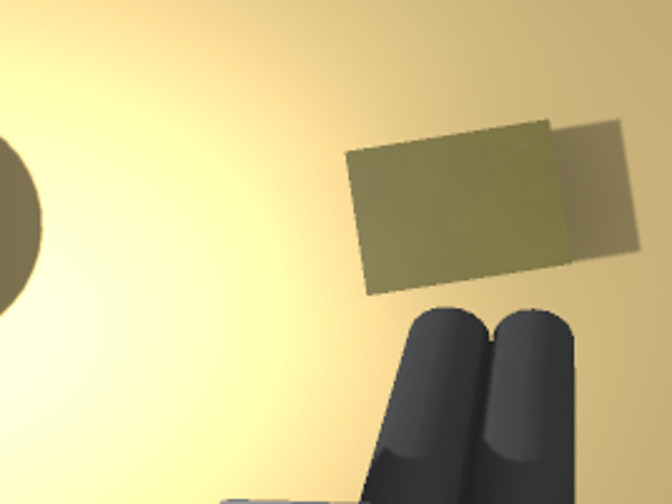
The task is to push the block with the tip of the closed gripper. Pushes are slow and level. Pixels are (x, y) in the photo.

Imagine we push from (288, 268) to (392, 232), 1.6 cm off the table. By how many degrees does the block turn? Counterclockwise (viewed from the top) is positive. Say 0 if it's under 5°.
0
